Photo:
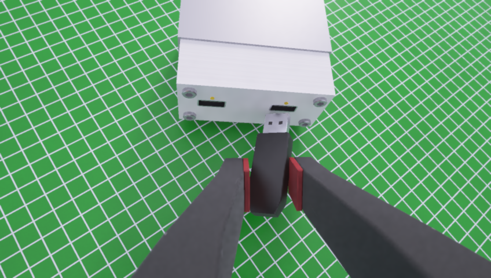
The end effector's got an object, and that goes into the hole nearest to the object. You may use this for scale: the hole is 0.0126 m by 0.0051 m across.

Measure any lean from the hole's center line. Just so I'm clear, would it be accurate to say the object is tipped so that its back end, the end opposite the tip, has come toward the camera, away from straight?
Yes

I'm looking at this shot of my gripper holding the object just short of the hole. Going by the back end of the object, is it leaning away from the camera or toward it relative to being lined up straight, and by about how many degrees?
Toward the camera, 3.4°

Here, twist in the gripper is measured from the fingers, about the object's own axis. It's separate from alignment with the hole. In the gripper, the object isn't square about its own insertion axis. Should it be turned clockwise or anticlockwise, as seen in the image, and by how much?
clockwise, 22.4°

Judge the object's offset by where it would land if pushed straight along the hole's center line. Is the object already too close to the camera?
No

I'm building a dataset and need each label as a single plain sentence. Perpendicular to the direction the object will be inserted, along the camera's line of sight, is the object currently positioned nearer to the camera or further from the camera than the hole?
It is positioned further from the camera.

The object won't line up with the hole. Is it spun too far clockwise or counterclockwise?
It's spun 31.0° too far counterclockwise.

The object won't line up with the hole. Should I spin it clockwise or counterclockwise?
Spin it 31.0° clockwise.

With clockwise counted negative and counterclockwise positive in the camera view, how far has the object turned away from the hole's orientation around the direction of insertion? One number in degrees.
+31.0°

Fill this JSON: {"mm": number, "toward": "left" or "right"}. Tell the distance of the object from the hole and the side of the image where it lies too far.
{"mm": 3, "toward": "left"}

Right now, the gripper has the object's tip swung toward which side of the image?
Right

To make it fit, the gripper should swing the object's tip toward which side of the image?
Left
